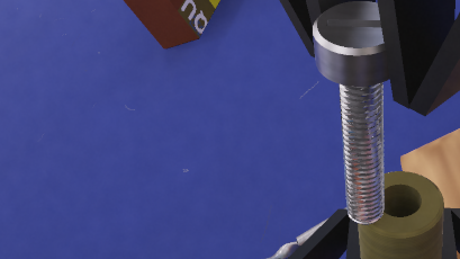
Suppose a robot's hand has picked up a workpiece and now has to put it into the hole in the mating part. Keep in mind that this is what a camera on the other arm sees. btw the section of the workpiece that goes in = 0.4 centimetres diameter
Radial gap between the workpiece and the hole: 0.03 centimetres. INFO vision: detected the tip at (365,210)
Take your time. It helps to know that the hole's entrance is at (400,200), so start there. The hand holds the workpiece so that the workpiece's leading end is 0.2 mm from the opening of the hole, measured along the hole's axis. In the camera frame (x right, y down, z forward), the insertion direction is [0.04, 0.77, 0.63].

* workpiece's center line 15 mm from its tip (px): (361,104)
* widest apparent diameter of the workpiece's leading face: 38 px
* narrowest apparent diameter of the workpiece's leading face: 30 px
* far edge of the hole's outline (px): (398,184)
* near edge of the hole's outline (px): (401,217)
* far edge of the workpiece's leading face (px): (365,196)
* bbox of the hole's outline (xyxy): [378, 184, 421, 217]
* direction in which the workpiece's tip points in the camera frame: [0.01, 0.76, 0.65]
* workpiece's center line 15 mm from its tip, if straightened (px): (357,101)
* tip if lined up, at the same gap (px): (399,199)
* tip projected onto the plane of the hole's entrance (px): (365,212)

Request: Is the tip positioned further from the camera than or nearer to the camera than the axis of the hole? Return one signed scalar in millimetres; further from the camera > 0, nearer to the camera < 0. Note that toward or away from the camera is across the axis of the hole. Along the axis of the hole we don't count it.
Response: -1.4

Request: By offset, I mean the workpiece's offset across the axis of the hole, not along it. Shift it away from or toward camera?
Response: Away

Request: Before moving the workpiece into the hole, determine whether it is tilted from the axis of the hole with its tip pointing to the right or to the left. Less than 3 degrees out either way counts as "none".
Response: none

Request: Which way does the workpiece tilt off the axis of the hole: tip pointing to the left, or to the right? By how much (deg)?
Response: left, 1 degree

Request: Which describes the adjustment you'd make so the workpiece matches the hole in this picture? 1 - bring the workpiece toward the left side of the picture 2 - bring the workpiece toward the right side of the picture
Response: 2

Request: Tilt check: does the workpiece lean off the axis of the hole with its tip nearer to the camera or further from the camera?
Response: further

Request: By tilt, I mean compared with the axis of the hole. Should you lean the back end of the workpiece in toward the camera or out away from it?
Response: away
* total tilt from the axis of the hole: 2 degrees
